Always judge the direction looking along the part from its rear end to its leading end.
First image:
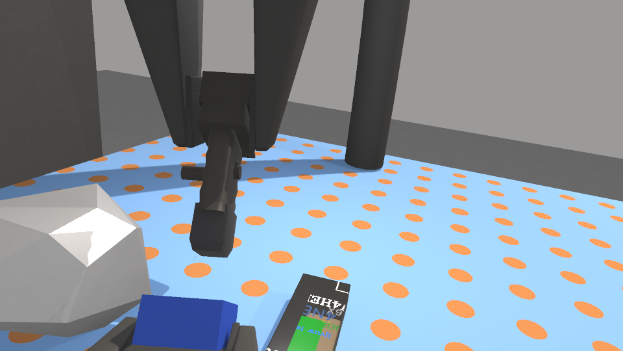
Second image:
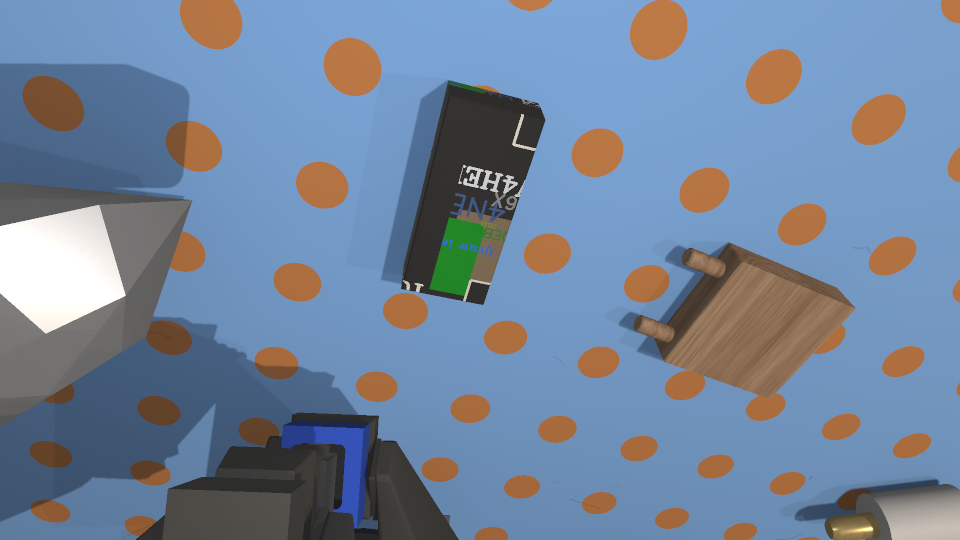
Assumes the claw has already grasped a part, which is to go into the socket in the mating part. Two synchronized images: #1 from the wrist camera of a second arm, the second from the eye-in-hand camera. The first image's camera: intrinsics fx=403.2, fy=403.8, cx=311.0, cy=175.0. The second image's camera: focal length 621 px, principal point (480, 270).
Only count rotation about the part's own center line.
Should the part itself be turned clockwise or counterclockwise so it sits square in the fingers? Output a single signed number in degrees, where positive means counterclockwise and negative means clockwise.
-2
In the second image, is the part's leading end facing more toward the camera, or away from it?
Away
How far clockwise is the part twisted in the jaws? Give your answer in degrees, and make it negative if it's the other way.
-2
